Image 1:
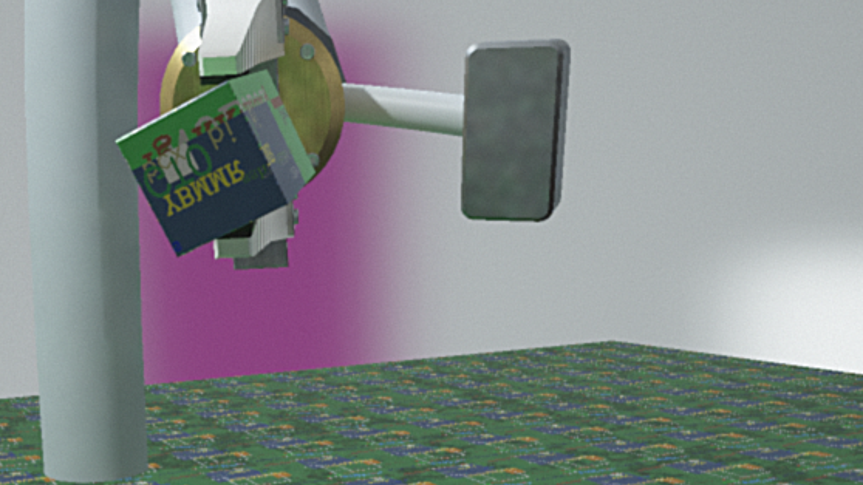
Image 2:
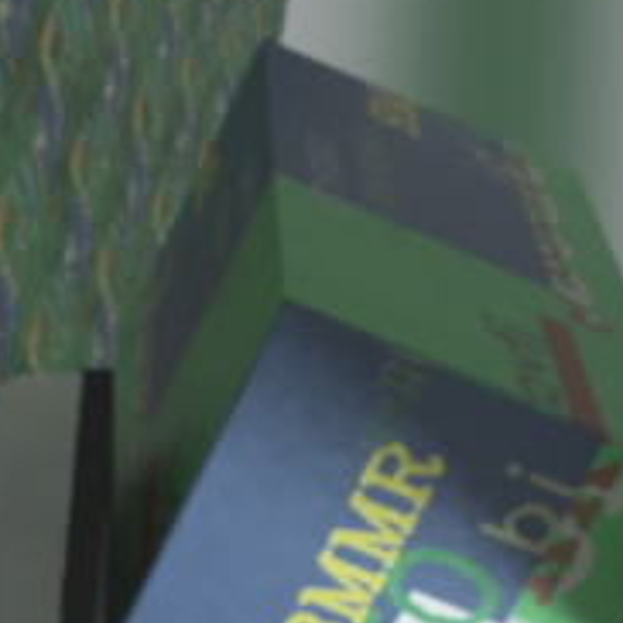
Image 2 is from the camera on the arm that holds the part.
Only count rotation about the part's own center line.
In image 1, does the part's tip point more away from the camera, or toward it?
toward
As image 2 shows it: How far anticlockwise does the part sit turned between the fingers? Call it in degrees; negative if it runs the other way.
-23.5
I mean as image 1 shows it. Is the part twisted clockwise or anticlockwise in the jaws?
anticlockwise
